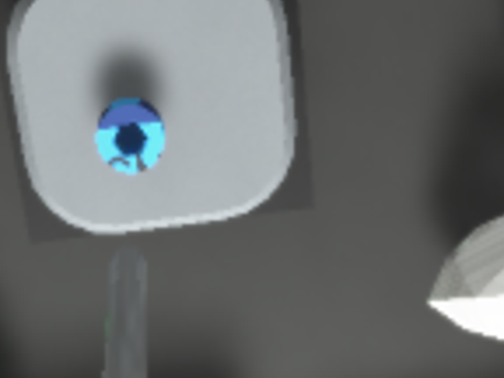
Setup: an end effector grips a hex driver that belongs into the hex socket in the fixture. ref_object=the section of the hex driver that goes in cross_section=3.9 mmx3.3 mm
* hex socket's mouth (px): x=130, y=139
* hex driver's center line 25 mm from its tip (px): x=126, y=352
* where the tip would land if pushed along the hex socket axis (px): x=132, y=160
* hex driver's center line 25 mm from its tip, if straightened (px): x=125, y=347

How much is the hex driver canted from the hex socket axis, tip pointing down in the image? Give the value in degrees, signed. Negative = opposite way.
-1

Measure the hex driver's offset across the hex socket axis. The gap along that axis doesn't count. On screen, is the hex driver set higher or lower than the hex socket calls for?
lower

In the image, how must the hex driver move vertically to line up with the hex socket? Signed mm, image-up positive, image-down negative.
+2.9 mm

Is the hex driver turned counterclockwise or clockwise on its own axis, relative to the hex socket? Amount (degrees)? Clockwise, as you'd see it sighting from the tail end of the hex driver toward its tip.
Unclear from this view: somewhere between 14 deg clockwise and 15 deg counterclockwise. I'd look again from closer, or from another side.
